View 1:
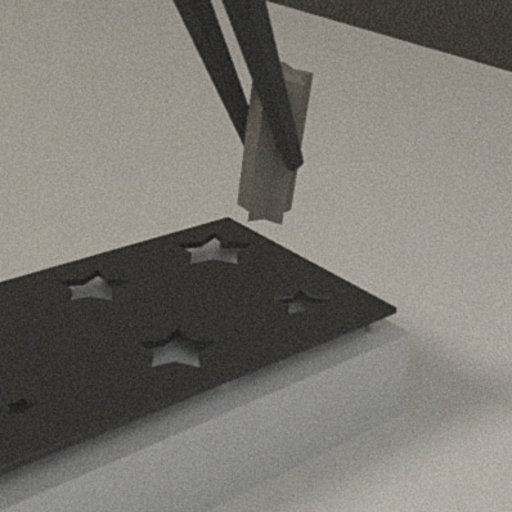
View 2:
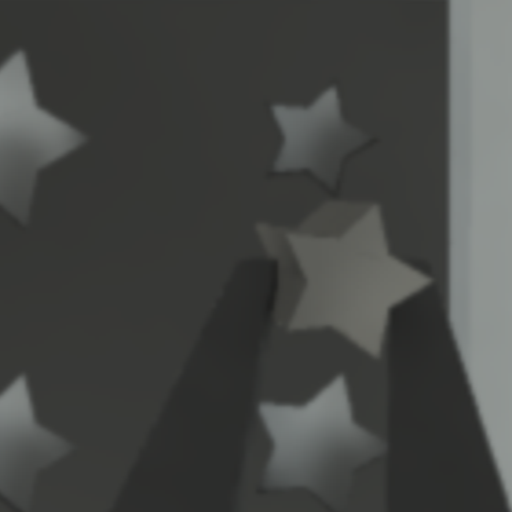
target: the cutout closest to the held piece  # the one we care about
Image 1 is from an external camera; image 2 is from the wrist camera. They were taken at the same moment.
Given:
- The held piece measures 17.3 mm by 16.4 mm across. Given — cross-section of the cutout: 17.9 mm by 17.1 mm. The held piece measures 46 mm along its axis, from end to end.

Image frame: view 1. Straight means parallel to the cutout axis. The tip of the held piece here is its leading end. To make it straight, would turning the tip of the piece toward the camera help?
Yes

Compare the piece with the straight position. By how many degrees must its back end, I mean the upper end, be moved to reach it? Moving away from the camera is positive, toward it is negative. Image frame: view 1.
+7°

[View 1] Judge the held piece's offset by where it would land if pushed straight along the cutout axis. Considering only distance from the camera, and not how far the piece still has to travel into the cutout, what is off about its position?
It is too close to the camera

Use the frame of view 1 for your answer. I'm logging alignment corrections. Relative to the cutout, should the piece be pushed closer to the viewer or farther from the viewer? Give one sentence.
It should be pushed farther from the viewer.

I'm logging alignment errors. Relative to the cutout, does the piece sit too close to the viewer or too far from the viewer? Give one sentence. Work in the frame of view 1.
It sits too close to the viewer.

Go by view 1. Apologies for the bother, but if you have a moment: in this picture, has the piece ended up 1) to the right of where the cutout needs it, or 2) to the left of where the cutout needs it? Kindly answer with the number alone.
2

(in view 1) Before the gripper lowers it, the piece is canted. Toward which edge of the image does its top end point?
Right
